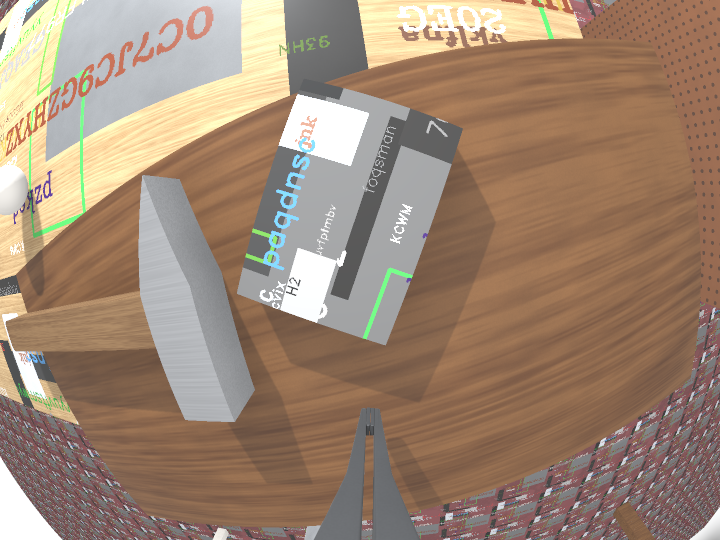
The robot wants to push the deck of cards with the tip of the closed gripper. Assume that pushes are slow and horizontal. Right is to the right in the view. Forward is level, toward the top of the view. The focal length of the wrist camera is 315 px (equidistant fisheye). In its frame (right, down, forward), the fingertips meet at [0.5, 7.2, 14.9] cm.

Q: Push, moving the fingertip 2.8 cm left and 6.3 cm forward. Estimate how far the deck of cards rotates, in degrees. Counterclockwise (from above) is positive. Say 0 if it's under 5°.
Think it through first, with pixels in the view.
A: The push goes from [370, 412] to [308, 292].
In the view, it goes mostly up.
The center of mass is at [346, 210].
The push's line passes left of the center of mass.
Pushing up, left of the center of mass, turns it clockwise.
Answer: -10
